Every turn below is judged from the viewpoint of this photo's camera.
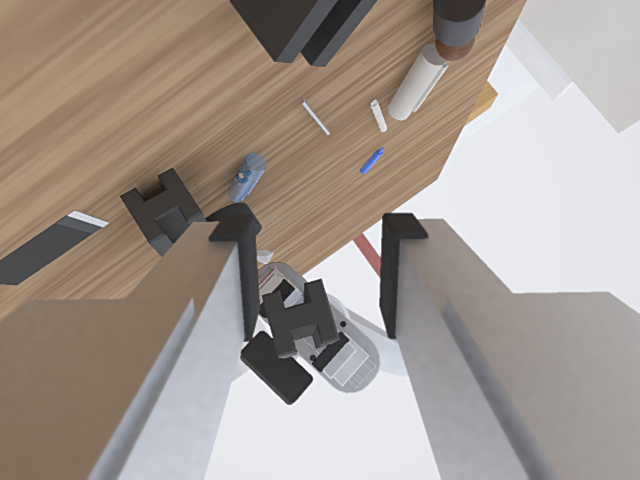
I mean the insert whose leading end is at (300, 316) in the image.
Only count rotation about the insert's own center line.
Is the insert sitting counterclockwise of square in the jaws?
No
